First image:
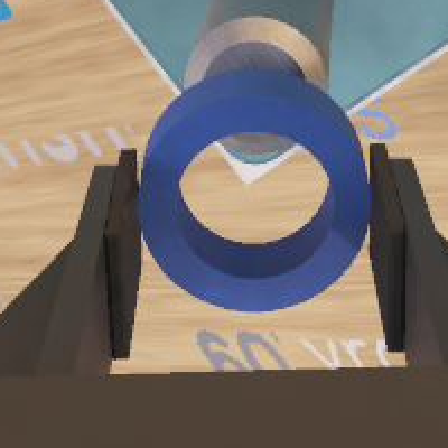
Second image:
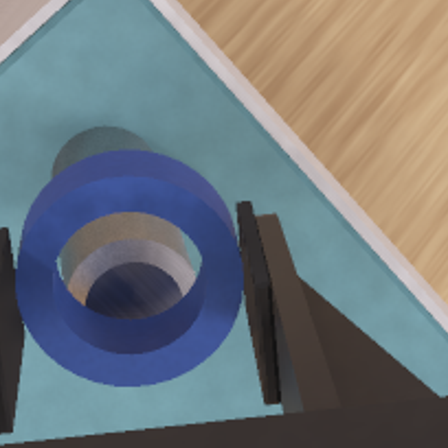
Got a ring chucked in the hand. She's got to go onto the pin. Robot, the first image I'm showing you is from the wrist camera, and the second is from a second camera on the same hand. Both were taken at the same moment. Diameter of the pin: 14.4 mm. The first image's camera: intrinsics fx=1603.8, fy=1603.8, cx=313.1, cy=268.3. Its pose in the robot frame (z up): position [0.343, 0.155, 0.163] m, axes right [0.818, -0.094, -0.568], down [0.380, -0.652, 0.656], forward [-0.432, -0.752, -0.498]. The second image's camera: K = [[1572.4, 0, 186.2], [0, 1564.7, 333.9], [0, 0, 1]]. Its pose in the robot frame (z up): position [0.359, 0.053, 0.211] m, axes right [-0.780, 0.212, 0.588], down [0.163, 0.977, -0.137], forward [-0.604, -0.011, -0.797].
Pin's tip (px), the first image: x=254, y=92
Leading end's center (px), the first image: x=254, y=174
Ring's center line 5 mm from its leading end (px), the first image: x=254, y=192
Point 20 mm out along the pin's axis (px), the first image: x=240, y=163
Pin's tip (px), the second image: x=134, y=308
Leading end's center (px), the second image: x=129, y=252
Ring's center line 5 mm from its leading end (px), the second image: x=129, y=270
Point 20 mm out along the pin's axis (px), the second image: x=152, y=388
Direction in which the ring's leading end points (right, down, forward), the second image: [-0.04, -0.41, 0.91]
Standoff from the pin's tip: 3 mm
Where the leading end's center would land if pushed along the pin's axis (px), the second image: x=126, y=242
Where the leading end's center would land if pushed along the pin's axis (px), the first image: x=255, y=163
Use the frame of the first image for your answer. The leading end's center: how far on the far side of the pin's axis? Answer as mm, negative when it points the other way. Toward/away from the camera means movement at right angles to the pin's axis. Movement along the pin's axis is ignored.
7
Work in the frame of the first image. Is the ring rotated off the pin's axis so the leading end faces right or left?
Left
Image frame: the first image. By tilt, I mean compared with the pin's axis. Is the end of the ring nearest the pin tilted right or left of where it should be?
left
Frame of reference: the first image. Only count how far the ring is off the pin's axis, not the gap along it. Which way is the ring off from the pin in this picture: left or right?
right
